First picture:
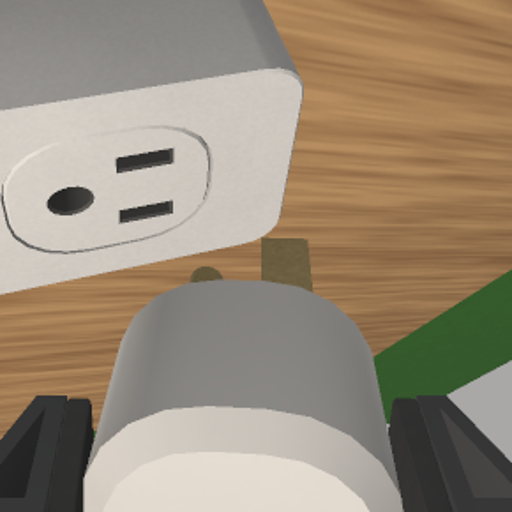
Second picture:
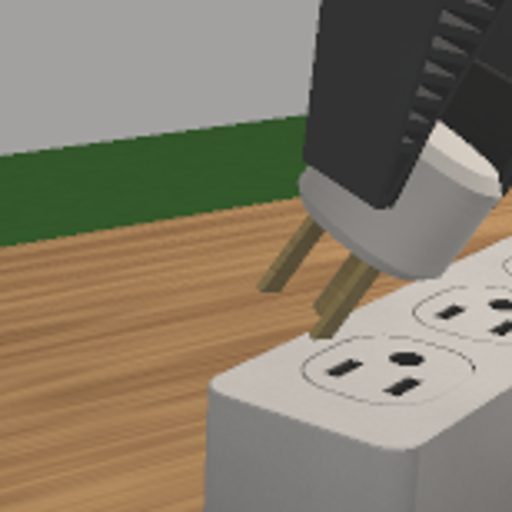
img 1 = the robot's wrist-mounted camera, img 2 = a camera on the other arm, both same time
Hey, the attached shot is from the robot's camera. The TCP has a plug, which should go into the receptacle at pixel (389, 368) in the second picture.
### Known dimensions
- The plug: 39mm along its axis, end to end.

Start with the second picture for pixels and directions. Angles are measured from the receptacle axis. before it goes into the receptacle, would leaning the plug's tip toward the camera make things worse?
yes
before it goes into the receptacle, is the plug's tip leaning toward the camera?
yes
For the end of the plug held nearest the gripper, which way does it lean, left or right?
right
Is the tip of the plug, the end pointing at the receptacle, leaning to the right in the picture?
No
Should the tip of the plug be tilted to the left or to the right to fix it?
The tip should be tilted to the right.
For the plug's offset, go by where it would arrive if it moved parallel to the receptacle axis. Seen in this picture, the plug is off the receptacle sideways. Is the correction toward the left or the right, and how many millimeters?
Toward the right, 15.0 mm
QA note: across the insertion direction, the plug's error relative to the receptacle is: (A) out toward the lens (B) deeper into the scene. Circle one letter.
A
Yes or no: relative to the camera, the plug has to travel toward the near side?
No
